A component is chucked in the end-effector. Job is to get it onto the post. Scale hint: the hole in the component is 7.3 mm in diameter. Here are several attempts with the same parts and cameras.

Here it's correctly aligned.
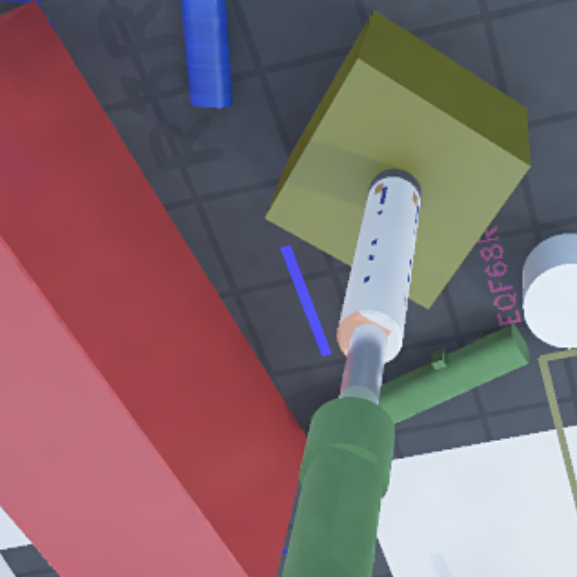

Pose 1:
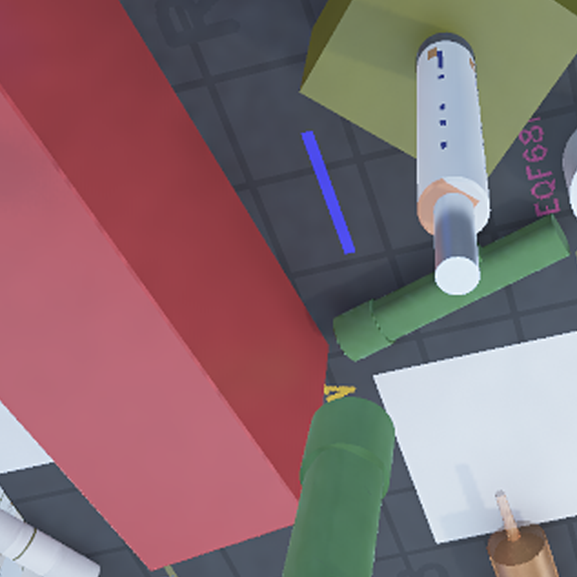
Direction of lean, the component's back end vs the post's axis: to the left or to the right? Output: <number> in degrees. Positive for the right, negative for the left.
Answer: -3

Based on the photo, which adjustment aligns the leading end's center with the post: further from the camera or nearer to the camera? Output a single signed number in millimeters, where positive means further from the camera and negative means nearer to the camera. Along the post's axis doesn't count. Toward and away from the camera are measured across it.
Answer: -28.2

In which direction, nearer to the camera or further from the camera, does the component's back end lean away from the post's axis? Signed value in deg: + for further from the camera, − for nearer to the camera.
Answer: -4

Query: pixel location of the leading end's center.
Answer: [353, 430]

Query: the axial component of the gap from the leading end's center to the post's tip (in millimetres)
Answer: 3.4 mm

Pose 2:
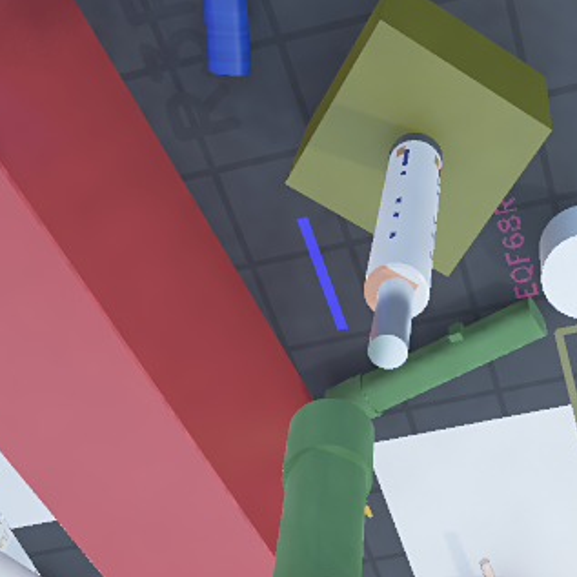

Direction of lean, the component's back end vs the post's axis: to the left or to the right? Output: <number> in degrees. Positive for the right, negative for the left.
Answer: 3

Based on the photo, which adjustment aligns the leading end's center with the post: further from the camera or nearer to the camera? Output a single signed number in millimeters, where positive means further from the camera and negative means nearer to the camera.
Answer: -9.5

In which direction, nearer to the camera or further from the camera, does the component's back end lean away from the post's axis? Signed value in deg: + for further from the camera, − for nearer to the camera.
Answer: -1

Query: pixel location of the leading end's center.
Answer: [331, 432]

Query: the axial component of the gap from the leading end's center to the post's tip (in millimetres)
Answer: 12.4 mm

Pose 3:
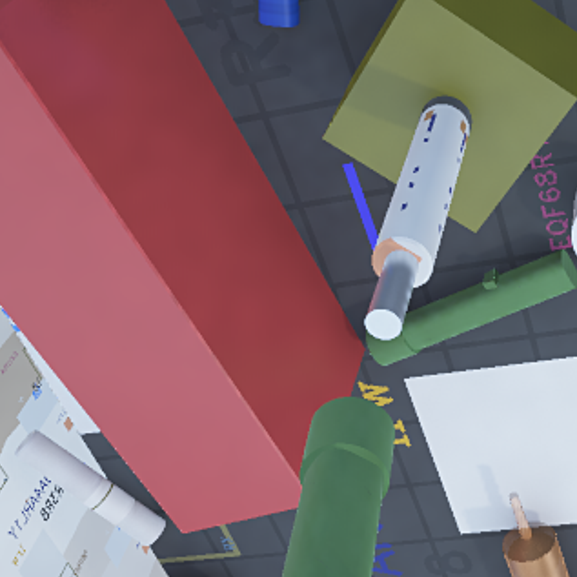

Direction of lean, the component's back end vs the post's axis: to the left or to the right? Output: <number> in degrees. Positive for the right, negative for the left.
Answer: 4

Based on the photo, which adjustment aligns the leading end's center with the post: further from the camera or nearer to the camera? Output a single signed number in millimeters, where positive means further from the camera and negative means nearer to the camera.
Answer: -1.3

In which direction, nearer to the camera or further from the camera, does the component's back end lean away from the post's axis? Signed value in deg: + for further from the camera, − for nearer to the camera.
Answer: -6

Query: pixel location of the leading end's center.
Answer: [353, 430]

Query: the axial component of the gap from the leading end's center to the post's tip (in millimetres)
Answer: 28.1 mm

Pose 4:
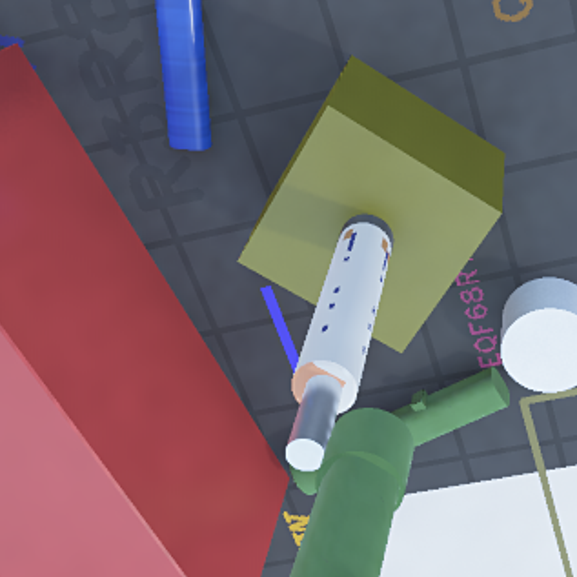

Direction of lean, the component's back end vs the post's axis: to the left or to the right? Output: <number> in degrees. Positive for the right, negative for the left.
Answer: -2

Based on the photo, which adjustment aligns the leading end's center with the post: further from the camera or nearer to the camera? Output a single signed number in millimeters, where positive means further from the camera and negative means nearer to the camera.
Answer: 7.2

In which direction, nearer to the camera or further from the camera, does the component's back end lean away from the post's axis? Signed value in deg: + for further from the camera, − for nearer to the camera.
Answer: -1

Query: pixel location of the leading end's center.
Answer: [372, 442]

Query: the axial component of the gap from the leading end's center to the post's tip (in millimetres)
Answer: 1.8 mm
